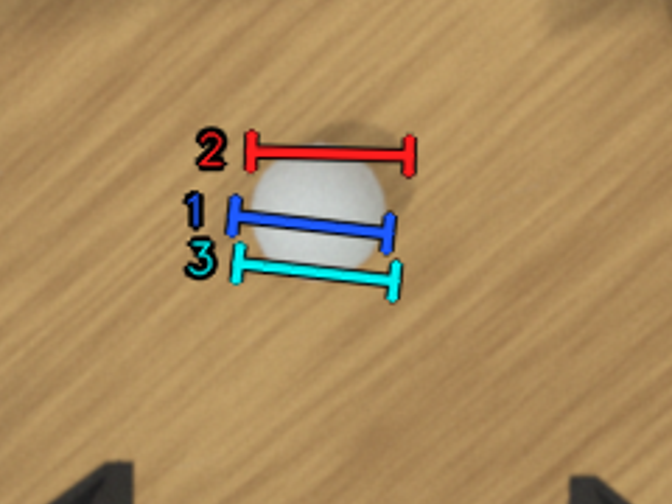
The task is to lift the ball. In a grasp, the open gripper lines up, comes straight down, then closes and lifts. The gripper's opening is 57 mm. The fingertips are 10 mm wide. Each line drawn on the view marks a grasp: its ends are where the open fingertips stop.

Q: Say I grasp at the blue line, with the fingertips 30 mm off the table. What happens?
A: It's held firmly, and lifts cleanly.
